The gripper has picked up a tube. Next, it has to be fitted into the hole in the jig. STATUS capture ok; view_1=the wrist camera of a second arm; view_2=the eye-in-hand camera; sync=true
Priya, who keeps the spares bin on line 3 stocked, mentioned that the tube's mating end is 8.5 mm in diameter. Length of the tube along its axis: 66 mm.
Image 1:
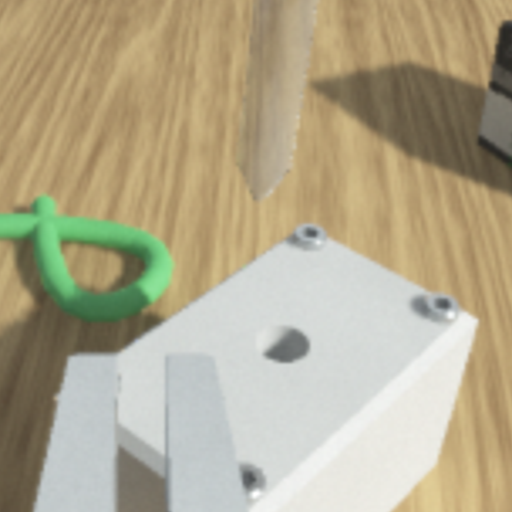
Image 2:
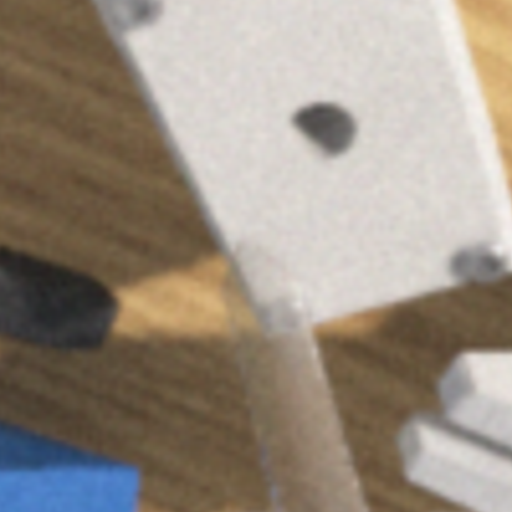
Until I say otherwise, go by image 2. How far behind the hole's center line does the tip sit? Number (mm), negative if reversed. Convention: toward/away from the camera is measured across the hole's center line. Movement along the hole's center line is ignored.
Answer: 0.0
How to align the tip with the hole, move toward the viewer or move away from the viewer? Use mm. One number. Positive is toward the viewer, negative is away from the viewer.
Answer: 0.0
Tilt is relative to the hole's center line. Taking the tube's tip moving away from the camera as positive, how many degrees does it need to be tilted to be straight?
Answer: 3°
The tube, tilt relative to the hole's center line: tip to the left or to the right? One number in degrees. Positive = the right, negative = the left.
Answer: -10
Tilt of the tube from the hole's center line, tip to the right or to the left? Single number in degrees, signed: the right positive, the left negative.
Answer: -10
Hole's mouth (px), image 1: [282, 343]
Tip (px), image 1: [258, 197]
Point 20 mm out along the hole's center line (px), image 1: [292, 247]
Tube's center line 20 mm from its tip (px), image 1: [272, 97]
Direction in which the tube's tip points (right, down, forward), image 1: [-0.01, 0.55, 0.84]
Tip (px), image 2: [246, 244]
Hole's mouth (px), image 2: [321, 131]
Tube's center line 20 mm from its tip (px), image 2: [279, 363]
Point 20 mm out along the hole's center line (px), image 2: [329, 222]
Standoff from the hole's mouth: 23.5 mm
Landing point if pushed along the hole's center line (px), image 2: [245, 135]
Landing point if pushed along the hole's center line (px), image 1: [250, 310]
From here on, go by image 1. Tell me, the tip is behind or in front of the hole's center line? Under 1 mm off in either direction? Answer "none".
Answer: Behind
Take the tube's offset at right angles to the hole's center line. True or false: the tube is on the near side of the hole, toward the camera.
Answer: False
